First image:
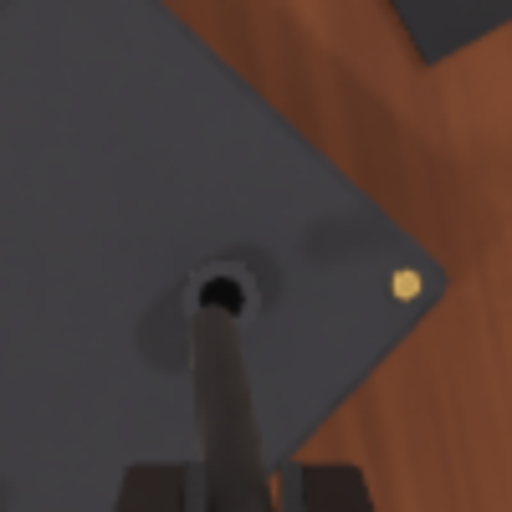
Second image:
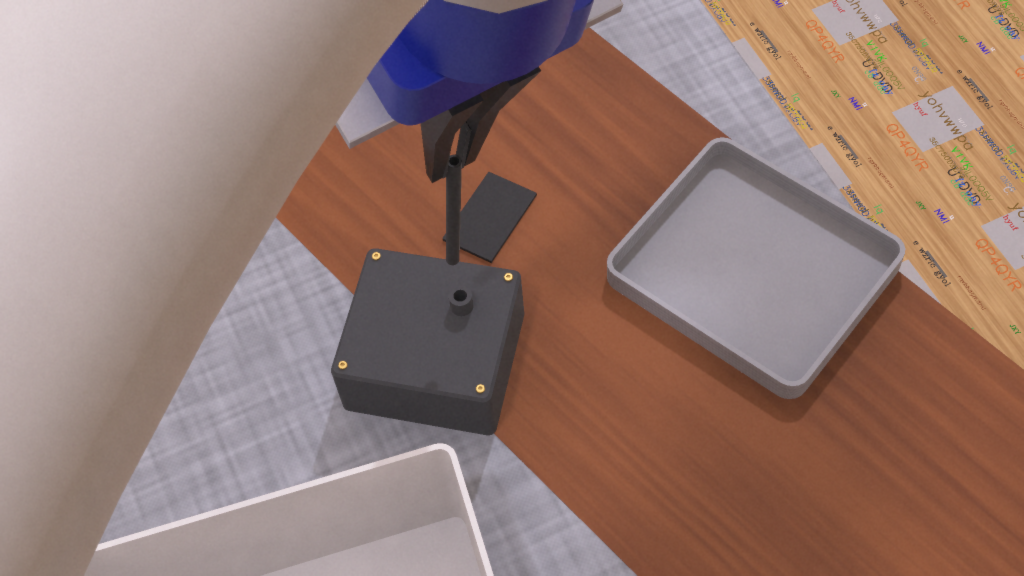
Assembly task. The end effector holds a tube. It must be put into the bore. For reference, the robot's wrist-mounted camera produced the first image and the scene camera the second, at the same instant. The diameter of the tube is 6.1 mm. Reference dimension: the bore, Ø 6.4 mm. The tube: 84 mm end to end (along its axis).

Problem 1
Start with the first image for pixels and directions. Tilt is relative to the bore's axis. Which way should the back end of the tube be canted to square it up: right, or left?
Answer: It should be canted left.
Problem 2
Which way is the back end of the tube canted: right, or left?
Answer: It's canted right.
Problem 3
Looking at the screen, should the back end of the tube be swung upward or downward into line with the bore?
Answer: upward
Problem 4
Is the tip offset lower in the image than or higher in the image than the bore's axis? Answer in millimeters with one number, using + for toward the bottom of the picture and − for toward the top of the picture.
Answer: +1
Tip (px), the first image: (212, 329)
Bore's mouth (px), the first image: (221, 299)
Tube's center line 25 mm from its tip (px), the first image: (219, 379)
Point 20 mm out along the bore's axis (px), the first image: (221, 312)
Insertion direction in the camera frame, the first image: [0.00, 0.08, 1.00]
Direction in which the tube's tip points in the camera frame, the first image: [-0.04, -0.04, 1.00]
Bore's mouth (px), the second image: (460, 295)
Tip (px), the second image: (452, 259)
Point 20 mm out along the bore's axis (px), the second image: (456, 273)
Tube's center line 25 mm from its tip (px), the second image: (453, 232)
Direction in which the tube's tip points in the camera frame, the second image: [-0.04, 0.43, 0.90]
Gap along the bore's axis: 34 mm
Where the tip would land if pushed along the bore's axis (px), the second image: (459, 297)
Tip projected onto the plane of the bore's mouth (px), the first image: (214, 304)
